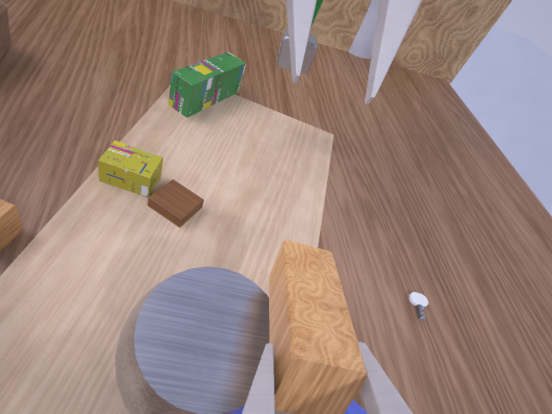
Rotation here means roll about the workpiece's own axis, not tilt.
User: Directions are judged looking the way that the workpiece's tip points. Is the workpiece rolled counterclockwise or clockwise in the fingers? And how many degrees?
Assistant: Clockwise, 17.6 degrees
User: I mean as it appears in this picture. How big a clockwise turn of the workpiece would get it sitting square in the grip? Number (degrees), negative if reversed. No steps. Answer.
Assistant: -17.6
